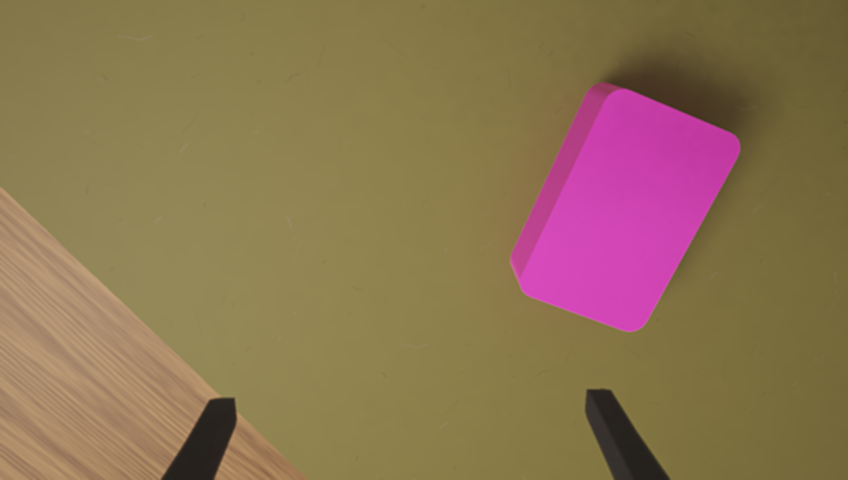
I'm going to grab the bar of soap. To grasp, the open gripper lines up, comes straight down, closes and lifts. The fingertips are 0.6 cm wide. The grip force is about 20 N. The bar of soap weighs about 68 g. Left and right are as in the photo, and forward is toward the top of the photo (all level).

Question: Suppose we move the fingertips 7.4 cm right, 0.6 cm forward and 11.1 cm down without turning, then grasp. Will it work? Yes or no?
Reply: Yes

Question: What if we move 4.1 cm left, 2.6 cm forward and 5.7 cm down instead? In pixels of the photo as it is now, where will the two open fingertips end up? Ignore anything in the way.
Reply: [121, 200] and [381, 195]

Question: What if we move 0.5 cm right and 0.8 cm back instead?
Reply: [266, 442] and [608, 433]

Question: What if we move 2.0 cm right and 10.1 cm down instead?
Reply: [367, 239] and [566, 235]

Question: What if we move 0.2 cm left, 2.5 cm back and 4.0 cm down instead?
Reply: [273, 405] and [531, 399]

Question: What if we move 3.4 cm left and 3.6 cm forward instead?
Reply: [23, 233] and [413, 226]

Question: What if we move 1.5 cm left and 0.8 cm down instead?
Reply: [171, 386] and [501, 378]
